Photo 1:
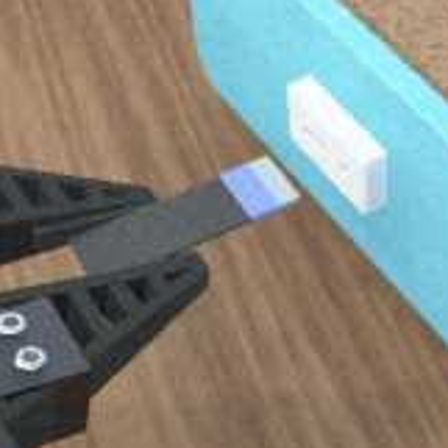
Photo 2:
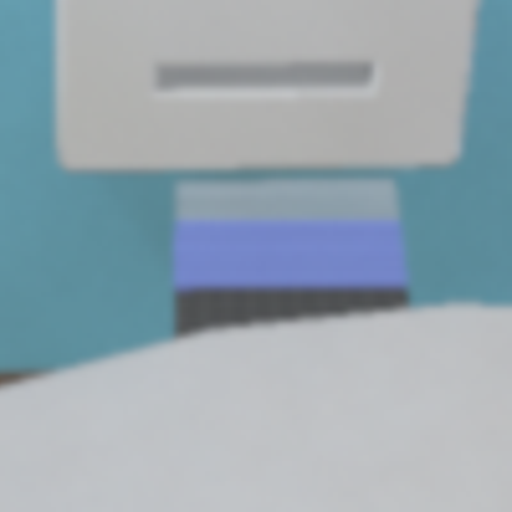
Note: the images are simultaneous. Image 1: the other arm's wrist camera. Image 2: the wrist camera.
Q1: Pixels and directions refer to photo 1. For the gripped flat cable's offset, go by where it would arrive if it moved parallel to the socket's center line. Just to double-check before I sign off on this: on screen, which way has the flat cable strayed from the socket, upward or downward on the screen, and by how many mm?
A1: Downward, 1 mm

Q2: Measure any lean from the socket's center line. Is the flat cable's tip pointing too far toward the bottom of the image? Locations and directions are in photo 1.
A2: Yes

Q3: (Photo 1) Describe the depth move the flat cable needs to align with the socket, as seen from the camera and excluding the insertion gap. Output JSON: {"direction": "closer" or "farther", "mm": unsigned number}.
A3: {"direction": "closer", "mm": 1}

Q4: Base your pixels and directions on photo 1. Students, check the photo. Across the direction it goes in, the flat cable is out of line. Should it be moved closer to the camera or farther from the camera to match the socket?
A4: Closer

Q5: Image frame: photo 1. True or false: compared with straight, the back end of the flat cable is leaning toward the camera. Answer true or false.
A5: false
